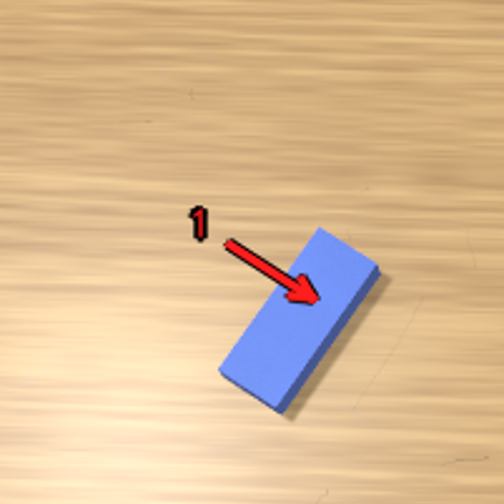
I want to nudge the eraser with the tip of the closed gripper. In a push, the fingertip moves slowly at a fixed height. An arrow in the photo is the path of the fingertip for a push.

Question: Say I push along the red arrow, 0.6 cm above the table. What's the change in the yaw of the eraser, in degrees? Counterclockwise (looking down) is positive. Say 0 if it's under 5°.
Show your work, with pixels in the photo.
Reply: The push goes from (229, 244) to (312, 298).
In the photo, it goes mostly right.
The center of mass is at (300, 321).
The push's line passes above the center of mass.
Pushing right, above the center of mass, turns it clockwise.
Answer: -25
